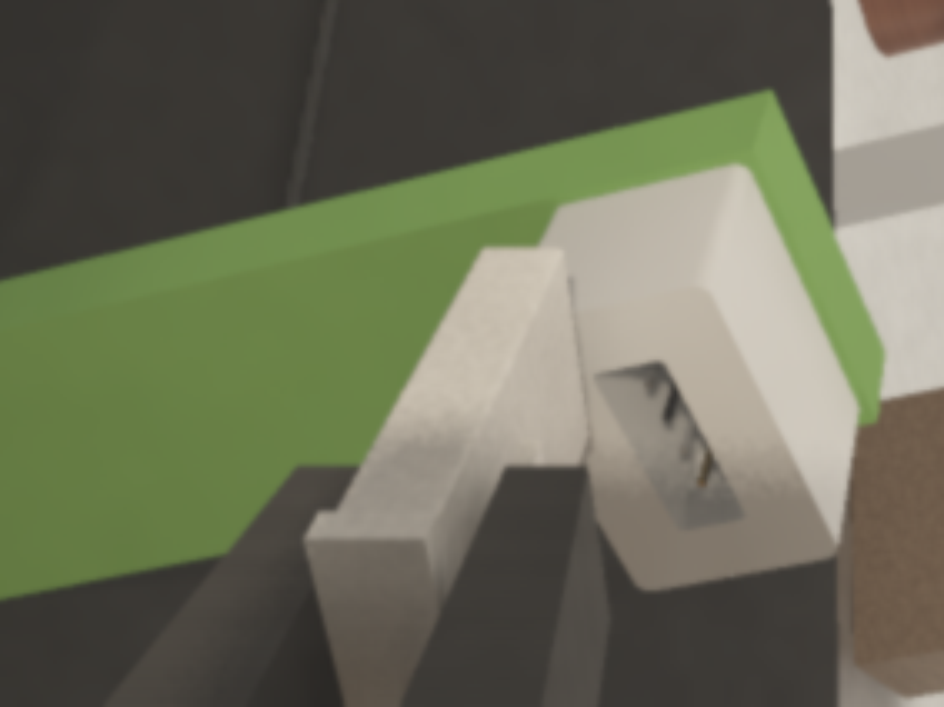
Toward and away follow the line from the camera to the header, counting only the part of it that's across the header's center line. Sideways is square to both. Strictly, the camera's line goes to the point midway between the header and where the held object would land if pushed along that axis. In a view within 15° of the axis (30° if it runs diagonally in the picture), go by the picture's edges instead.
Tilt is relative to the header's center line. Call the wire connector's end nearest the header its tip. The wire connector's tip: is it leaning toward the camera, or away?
away
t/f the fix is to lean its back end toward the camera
false
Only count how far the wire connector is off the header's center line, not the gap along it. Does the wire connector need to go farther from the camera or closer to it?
Farther from the camera, by 10 mm.
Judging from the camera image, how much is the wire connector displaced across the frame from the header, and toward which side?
14 mm toward the left
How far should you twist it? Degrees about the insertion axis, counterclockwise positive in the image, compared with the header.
+17.3
